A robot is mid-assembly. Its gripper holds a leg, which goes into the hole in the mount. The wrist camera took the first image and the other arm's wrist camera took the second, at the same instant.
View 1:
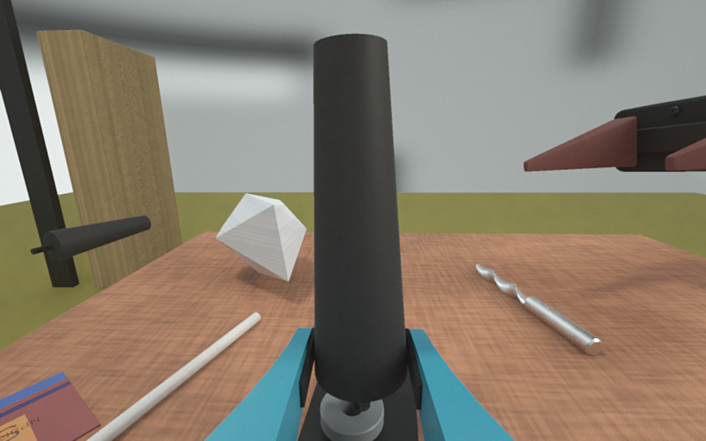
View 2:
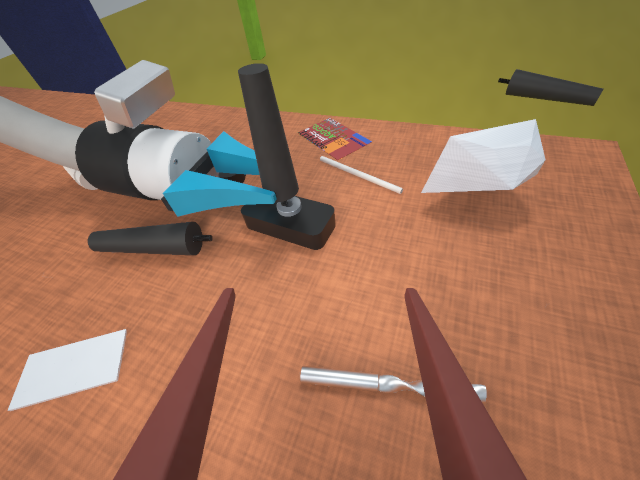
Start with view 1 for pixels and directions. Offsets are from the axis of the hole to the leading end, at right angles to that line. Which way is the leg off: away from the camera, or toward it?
toward

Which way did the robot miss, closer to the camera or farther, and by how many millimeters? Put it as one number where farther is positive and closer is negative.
-2 mm

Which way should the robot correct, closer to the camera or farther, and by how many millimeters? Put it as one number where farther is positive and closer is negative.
+2 mm

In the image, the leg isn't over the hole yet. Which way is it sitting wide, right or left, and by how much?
Right, 4 mm

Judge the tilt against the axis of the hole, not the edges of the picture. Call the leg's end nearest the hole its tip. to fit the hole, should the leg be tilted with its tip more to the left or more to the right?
left

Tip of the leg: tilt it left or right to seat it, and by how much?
Left by 2°
